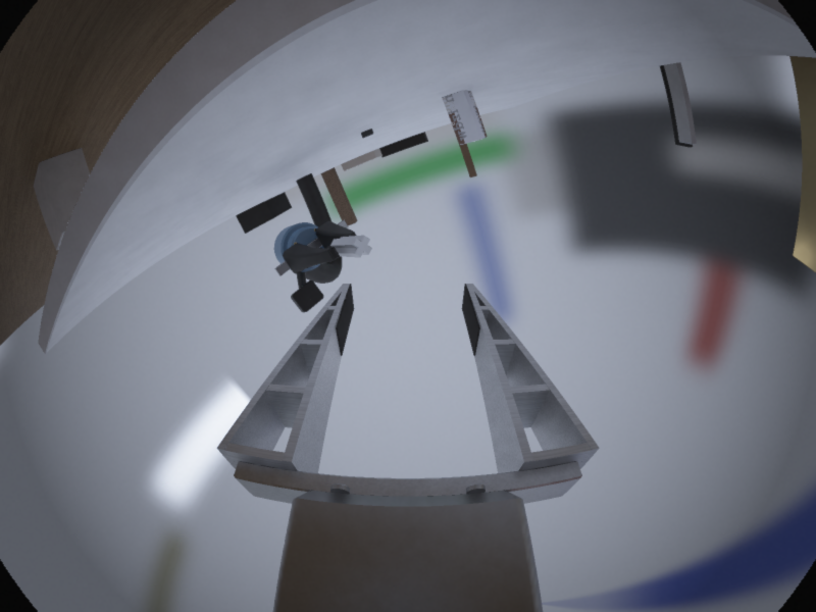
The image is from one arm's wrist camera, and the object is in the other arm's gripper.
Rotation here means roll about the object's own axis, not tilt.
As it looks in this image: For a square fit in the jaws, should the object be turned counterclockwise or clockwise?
clockwise
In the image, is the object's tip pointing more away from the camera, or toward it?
toward
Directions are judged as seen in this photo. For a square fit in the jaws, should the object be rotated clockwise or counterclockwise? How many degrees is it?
28 deg clockwise
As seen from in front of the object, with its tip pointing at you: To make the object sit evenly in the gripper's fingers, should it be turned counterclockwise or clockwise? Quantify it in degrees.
28 deg clockwise
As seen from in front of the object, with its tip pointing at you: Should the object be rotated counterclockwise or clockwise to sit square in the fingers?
clockwise
